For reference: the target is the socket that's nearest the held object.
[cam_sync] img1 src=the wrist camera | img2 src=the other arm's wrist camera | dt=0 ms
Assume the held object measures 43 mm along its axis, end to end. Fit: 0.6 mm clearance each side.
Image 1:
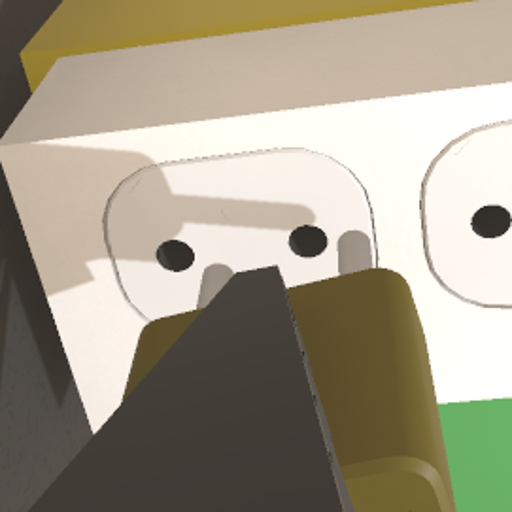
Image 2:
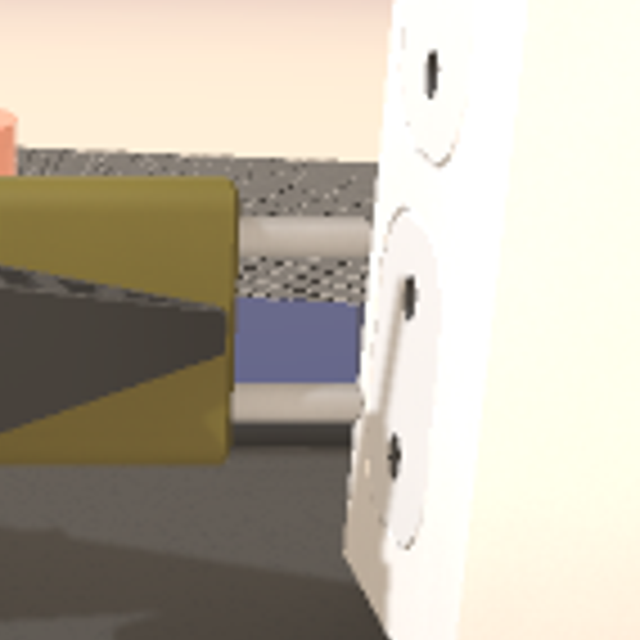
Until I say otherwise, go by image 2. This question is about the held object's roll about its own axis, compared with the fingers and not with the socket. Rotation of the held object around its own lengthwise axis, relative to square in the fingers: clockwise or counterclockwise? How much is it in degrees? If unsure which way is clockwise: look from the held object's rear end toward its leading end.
4° counterclockwise
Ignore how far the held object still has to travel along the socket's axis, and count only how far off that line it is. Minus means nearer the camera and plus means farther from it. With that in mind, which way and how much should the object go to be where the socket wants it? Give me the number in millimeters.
+1.0 mm
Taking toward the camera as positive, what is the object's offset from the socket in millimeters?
1.0 mm
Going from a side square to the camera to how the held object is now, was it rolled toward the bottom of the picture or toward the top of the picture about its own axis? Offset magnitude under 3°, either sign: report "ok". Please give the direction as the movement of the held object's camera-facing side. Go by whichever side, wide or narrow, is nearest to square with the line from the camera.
down
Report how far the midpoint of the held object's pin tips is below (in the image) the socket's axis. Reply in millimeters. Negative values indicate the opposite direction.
-6.6
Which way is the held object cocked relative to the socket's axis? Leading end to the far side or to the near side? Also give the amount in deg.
0°
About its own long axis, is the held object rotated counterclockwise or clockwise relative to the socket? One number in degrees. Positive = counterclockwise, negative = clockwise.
+9
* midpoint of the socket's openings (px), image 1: (241, 248)
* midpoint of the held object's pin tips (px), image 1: (285, 258)
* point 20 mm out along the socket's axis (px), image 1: (228, 347)
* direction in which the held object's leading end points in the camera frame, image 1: [0.04, -0.44, 0.90]
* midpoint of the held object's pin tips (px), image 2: (364, 320)
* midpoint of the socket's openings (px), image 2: (402, 378)
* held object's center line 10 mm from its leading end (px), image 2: (276, 320)
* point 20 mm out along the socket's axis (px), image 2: (225, 377)
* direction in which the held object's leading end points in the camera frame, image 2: [1.00, 0.00, -0.03]
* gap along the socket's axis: 4.6 mm
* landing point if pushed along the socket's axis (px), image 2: (405, 320)
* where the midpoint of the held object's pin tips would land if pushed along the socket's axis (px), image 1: (286, 238)
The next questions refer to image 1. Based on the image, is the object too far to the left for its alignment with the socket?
No
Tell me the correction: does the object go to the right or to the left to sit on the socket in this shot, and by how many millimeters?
To the left, 6.2 millimeters
